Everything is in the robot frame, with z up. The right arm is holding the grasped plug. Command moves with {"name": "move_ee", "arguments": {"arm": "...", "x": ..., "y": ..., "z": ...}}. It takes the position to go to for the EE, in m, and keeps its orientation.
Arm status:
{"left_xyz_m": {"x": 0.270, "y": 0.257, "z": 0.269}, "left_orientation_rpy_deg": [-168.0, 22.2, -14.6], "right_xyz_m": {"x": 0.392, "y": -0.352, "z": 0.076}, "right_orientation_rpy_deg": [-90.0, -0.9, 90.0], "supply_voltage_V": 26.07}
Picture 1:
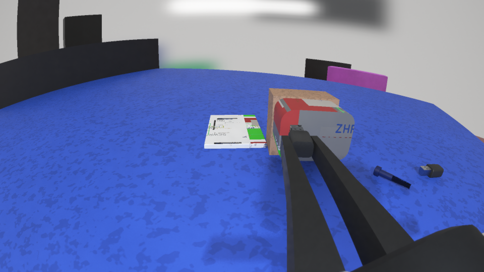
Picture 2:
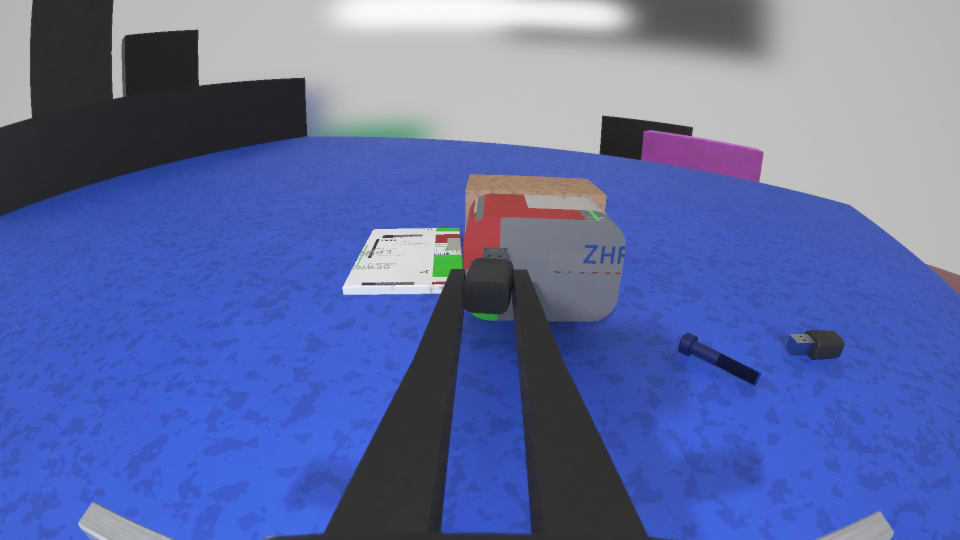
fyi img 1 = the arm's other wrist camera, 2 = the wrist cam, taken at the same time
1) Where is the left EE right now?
{"x": 0.270, "y": 0.257, "z": 0.269}
